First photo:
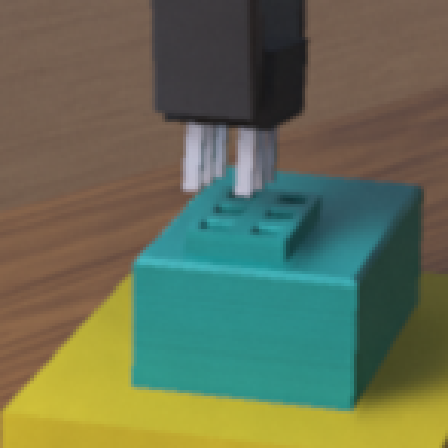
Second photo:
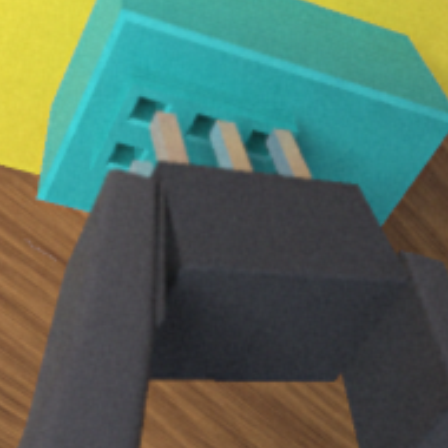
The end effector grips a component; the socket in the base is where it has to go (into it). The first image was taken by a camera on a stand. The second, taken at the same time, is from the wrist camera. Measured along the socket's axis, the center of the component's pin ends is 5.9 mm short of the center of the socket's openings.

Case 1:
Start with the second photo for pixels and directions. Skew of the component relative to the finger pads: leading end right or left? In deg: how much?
Left, 12°
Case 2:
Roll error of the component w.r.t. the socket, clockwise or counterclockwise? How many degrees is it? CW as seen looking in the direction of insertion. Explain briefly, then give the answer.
Across its leading end, its midline runs from (141, 143) to (273, 160)
Matched to the socket, that would run from (142, 141) to (272, 162)
So it's rolled about 2° counterclockwise
Answer: Counterclockwise, 2°
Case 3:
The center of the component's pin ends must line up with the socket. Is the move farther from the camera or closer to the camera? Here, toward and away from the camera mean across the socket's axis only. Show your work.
The second photo: leading end at (209, 152), socket at (193, 152)
The first photo: leading end at (230, 184), socket at (254, 211)
Let g be the gap along the axis, d the offset away from the second photo's camera, and s the offset to the right in the second photo
s ≈ 3.0 mm
In the second photo it looks 0.3 mm out along the axis: 0.69 g + 0.72 d - 0.01 s = 0.3
In the first photo it looks -5.8 mm across the axis (right is positive): 0.96 d - 0.26 s = -5.8
Solving: g = 5.9 mm, d = -5.2 mm
Answer: Farther
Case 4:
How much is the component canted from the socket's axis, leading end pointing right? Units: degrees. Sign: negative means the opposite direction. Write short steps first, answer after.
Leading end at (209, 152)
30 mm back along its center line: (259, 305)
If it were straight, that would be at (231, 300)
The difference has a component of 27.4 px right
At about 6.7 px/mm, that's 27.4 / 6.7 = 4.1 mm
Its back end leans asin(4.1 / 30) = 8° that way, so its leading end points left
Answer: -8
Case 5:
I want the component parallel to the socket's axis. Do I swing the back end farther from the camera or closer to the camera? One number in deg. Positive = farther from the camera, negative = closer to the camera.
-5
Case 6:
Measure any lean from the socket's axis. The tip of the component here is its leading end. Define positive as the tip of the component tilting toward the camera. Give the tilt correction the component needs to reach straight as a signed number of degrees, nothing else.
-5
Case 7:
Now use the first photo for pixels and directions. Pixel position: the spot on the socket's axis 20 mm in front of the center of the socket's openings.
(256, 128)
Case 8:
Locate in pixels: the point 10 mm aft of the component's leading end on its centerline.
(233, 142)
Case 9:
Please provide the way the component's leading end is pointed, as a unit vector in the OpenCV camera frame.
[-0.07, 0.99, 0.13]
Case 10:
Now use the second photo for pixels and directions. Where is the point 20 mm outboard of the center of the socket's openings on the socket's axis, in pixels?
(204, 237)
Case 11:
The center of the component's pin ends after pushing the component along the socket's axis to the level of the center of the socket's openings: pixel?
(206, 130)
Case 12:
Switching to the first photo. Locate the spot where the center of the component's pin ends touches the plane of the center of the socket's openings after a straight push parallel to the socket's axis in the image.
(229, 209)
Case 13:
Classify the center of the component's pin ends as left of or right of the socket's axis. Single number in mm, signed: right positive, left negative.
-5.8
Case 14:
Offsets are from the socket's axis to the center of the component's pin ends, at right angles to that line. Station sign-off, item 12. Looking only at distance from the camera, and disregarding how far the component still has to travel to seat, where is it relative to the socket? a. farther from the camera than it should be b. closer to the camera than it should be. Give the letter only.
a
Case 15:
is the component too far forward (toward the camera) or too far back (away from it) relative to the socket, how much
too far back, 1.5 mm
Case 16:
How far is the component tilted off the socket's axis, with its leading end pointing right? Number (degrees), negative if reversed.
-3
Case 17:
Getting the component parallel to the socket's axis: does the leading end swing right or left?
Right
